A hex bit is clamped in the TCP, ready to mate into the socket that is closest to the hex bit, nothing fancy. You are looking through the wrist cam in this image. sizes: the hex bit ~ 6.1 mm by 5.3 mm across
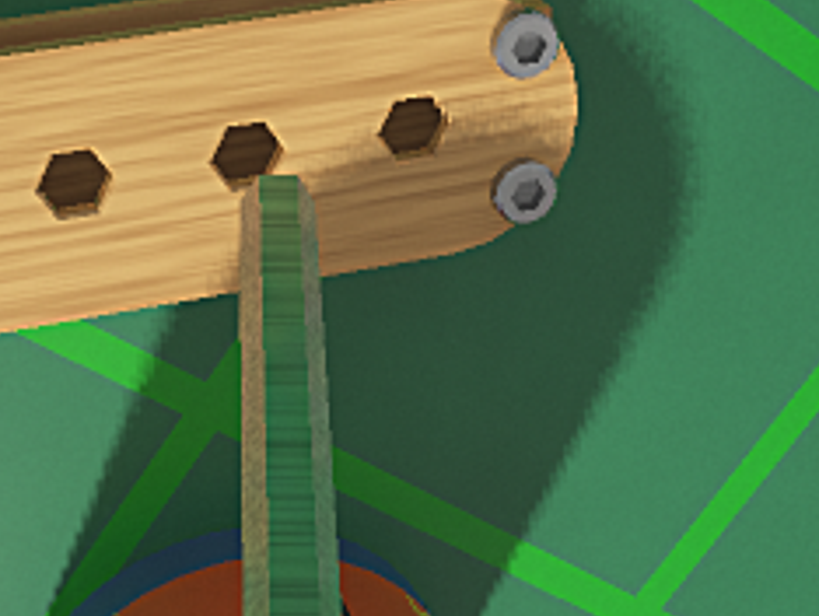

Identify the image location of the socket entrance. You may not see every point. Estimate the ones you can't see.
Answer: [248, 155]

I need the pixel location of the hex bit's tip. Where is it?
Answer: [277, 200]

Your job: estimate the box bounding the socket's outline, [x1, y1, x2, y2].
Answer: [214, 123, 283, 188]

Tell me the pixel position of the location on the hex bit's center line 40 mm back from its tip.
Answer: [289, 529]

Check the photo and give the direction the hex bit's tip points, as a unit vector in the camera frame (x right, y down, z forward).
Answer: [-0.03, -0.61, 0.79]

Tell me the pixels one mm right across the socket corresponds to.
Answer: 11.1

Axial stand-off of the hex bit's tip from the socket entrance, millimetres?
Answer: 14.0 mm

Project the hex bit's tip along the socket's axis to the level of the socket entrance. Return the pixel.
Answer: [233, 138]

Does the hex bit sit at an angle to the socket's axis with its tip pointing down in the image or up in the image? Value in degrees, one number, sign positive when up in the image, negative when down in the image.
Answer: 9

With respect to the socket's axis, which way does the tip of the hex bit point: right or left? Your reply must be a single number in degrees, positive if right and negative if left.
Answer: 14

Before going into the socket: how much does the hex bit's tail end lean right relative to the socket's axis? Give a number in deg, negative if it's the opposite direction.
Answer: -14

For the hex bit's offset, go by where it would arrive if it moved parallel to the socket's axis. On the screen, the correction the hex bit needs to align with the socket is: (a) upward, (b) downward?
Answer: (b) downward

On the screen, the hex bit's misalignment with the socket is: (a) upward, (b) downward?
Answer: (a) upward

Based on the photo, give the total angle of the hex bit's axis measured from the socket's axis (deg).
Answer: 17°
